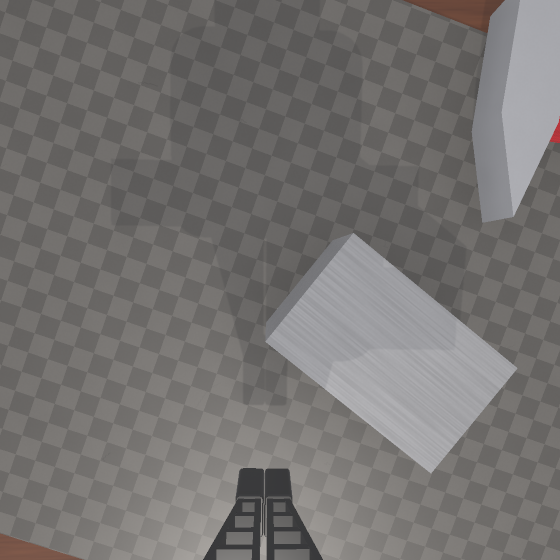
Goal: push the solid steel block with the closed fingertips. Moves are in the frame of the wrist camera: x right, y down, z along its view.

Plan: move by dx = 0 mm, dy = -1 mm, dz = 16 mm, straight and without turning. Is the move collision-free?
Yes.
